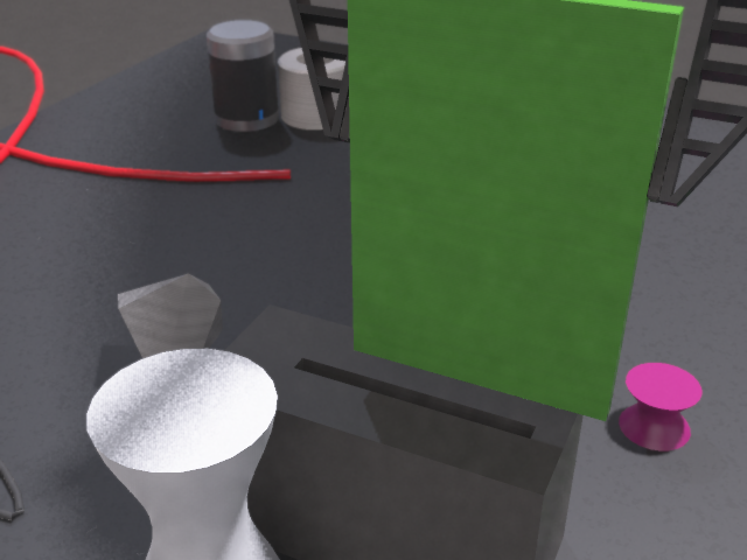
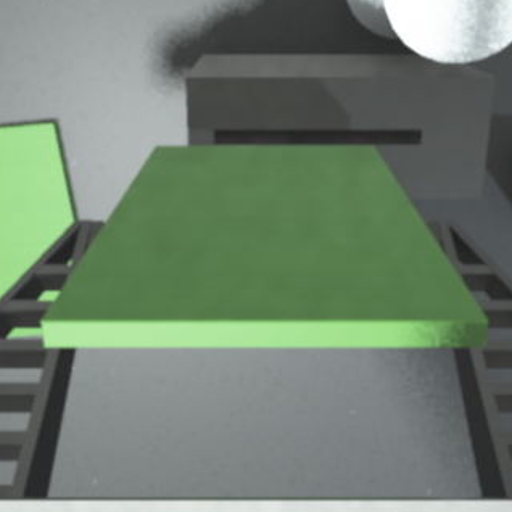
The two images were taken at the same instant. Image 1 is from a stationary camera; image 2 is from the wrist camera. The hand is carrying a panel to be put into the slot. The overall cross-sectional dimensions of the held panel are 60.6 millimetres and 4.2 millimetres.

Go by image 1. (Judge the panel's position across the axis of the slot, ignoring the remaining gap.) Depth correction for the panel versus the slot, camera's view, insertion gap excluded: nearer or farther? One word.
farther

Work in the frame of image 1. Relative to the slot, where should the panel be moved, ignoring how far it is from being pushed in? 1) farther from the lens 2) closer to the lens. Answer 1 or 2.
1

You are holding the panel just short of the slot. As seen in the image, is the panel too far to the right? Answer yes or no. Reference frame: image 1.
Yes
